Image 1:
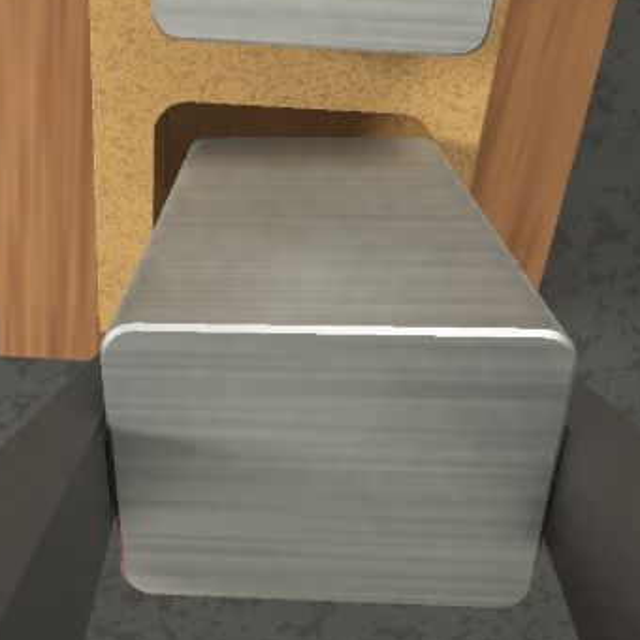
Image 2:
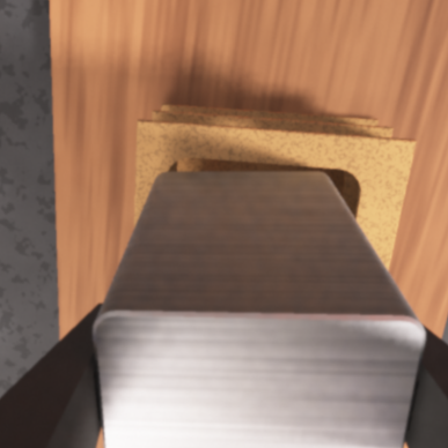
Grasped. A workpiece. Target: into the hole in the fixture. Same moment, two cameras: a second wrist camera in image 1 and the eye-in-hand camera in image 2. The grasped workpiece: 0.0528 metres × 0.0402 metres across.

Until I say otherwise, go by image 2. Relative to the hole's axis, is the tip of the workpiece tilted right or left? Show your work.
Tip at (239,234)
50 mm back along its center line: (244,309)
If it were straight, that would be at (236,298)
The difference has a component of 8.4 px right
At about 4.33 px/mm, that's 8.4 / 4.33 = 1.9 mm
Its back end leans asin(1.9 / 50) = 2° that way, so its tip points left
Answer: Left

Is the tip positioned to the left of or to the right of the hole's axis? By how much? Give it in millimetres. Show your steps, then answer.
Tip at (239,234), hole at (256,237)
Gap along the axis ≈ 3.7 mm
Pushed straight in, it lands at (240,231)
Its miss has a component of 16.1 px left
Scale that way ≈ 3.16 px/mm
Offset = 16.1 / 3.16 = 5.1 mm
Answer: Left, 5.1 mm

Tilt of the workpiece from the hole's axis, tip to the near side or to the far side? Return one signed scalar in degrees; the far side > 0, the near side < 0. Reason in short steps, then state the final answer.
Tip at (239,234)
50 mm back along its center line: (244,309)
If it were straight, that would be at (236,298)
The difference has a component of 11.0 px to the far side
At about 3.91 px/mm, that's 11.0 / 3.91 = 2.8 mm
Its back end leans asin(2.8 / 50) = 3° that way, so its tip points to the near side
Answer: -3

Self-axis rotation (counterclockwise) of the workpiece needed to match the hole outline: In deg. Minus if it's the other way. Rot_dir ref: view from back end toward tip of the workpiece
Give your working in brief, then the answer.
Across its tip, its midline runs from (157,233) to (323,235)
Matched to the hole, that would run from (157,228) to (322,240)
So it's rolled about 4° counterclockwise
Answer: -4

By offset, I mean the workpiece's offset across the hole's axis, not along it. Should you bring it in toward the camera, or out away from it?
Out away from it

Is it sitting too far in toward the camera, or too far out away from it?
Too far in toward the camera
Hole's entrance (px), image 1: (286,213)
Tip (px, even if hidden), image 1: (310,228)
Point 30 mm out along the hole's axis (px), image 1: (292,272)
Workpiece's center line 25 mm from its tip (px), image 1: (313,271)
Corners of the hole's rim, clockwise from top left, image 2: (166,155), (365,171), (338,313), (160,295)
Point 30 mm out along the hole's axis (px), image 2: (257,270)
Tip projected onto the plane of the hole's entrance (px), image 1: (309,222)

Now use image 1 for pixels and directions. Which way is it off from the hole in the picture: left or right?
Right

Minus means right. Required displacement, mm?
4.8 mm
